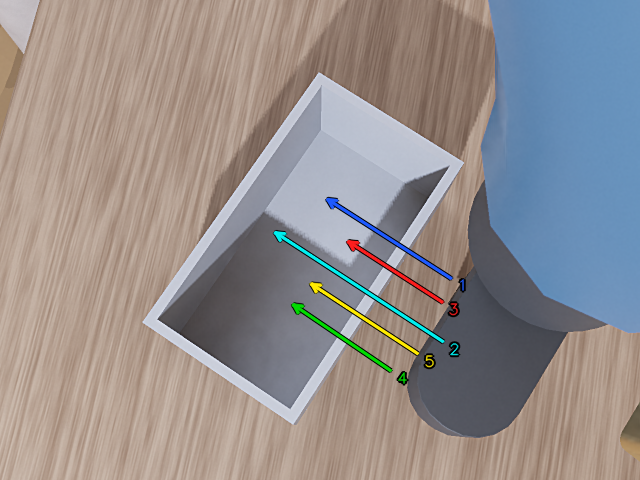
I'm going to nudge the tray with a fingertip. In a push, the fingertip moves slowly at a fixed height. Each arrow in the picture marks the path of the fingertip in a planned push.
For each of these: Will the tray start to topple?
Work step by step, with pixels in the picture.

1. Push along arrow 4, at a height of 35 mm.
Center of mass: (307, 257)
Path: (390, 370) to (293, 304)
The push is 35 mm up, and the edge of the base is 40 mm past the center of mass.
Tipping takes table friction over about 1.1, and most tables have less.
Answer: No.
